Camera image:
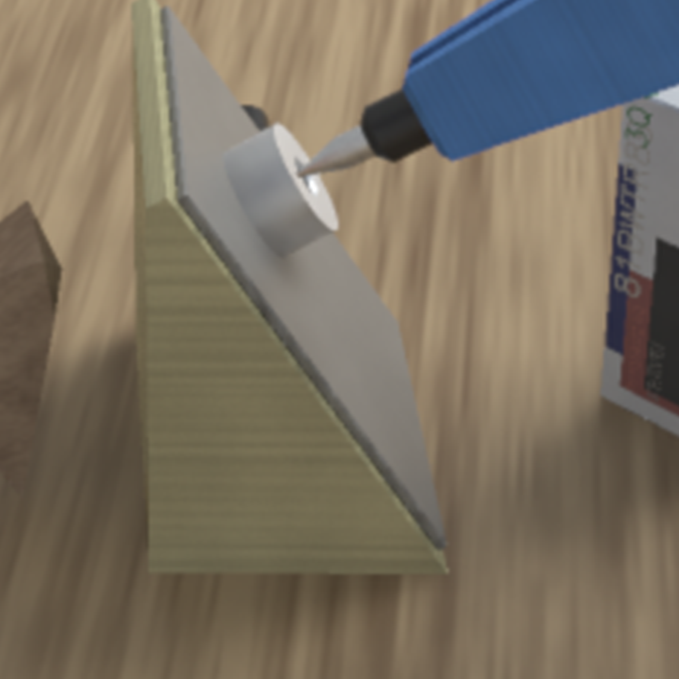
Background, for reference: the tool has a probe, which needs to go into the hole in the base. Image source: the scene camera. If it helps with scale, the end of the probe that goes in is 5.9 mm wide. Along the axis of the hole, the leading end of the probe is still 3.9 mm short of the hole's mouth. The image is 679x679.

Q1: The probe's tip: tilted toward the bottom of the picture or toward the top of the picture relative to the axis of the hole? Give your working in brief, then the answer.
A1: Tip at (297, 175)
20 mm back along its center line: (404, 122)
If it were straight, that would be at (401, 118)
The difference has a component of 4.5 px toward the bottom of the picture
At about 6.13 px/mm, that's 4.5 / 6.13 = 0.7 mm
Its rear end leans asin(0.7 / 20) = 2° that way, so its tip points toward the top of the picture
=> Up

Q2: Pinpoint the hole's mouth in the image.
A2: (305, 176)

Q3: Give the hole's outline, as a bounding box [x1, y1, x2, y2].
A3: [295, 160, 316, 193]

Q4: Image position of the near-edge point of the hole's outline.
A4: (302, 178)

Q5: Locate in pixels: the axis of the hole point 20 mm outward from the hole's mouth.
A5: (404, 123)

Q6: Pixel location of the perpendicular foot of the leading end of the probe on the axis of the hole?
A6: (324, 166)

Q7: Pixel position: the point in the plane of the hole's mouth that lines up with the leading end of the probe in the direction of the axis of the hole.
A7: (277, 186)

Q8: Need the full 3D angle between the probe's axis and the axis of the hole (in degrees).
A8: 2

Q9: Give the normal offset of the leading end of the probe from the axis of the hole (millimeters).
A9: 25.0
